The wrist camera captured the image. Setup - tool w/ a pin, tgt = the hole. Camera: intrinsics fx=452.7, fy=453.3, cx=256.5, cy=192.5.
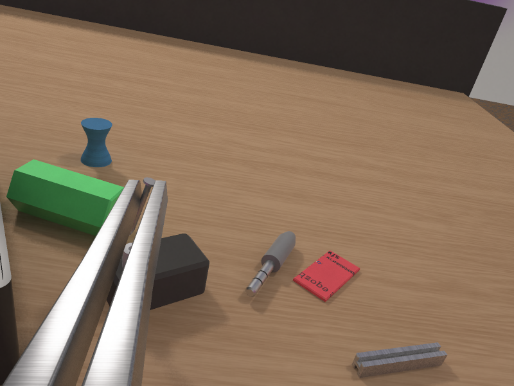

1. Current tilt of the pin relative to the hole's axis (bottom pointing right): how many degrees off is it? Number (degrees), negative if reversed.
-14
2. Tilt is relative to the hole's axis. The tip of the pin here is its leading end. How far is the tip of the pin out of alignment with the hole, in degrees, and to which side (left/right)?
14 degrees, left
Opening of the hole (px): (133, 248)
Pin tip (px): (129, 235)
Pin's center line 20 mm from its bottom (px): (142, 201)
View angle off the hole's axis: 51°
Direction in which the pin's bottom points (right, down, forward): [-0.42, 0.82, 0.39]
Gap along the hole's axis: 7.2 mm
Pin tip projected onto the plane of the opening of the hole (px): (128, 247)
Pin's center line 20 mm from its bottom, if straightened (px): (131, 200)
